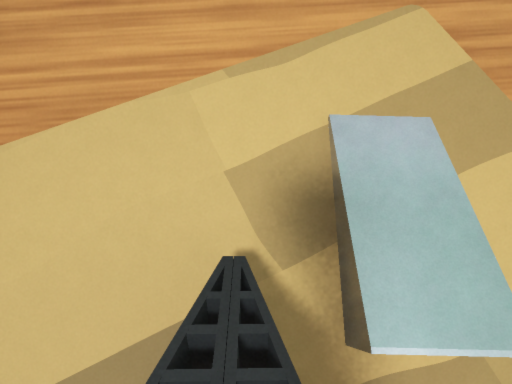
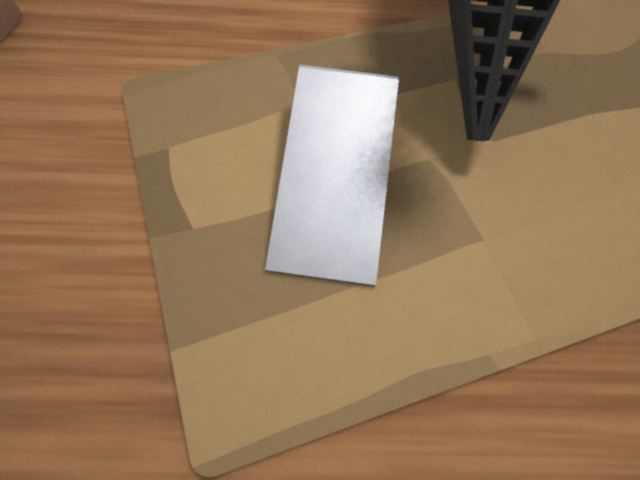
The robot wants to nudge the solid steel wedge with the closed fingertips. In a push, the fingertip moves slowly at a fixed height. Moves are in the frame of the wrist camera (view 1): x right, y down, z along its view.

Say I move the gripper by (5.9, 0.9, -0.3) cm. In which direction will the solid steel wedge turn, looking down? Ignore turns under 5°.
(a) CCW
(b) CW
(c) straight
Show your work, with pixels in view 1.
The push goes from (234, 266) to (385, 292).
In view 1, it goes mostly right.
The center of mass is at (407, 243). Projected to the push's height, it's at (418, 239).
The push's line passes below the center of mass.
Pushing right, below the center of mass, turns it counterclockwise.
Answer: a

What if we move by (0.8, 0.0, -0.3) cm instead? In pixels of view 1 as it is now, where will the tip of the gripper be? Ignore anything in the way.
(253, 268)

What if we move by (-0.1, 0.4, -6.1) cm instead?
(207, 363)
